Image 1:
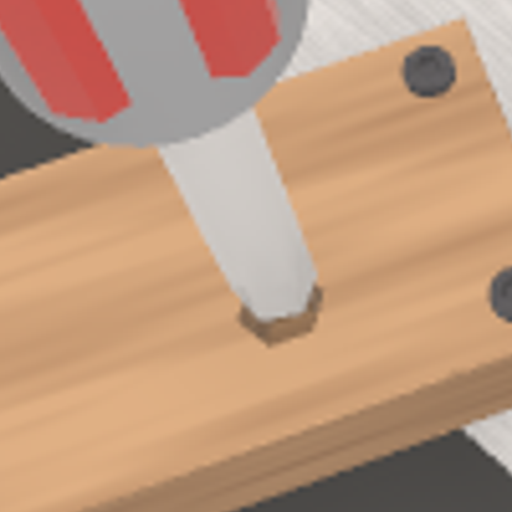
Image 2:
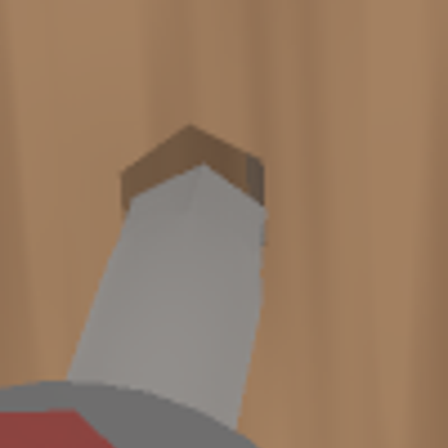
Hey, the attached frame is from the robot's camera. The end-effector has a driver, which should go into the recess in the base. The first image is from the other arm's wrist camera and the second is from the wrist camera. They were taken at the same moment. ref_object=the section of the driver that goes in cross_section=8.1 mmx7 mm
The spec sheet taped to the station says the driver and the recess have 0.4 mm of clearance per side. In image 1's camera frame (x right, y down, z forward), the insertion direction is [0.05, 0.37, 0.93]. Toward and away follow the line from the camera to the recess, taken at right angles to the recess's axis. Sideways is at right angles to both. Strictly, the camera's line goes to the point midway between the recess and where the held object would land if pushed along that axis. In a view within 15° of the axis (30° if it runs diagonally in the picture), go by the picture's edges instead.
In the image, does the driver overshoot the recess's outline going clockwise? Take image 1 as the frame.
Yes.
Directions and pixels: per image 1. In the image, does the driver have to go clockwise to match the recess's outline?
No.
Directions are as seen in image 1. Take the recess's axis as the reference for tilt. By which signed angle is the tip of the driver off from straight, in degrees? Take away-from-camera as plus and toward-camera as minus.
+10°
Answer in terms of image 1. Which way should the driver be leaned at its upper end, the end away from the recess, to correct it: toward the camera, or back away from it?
Back away from it
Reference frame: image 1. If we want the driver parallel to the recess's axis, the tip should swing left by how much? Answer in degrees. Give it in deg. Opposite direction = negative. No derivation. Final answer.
-1
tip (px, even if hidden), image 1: [276, 284]
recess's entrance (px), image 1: [280, 306]
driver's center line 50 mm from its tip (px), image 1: [173, 57]
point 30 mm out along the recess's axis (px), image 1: [198, 144]
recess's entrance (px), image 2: [193, 208]
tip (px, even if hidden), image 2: [197, 239]
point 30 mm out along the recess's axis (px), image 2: [250, 351]
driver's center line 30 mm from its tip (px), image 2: [146, 420]
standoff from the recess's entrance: 4.5 mm
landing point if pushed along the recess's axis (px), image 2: [190, 220]
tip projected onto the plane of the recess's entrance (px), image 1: [287, 306]
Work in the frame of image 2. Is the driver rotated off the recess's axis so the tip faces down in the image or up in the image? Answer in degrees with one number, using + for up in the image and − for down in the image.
3
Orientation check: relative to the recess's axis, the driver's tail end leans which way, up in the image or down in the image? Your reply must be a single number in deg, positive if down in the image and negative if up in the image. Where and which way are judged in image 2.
3
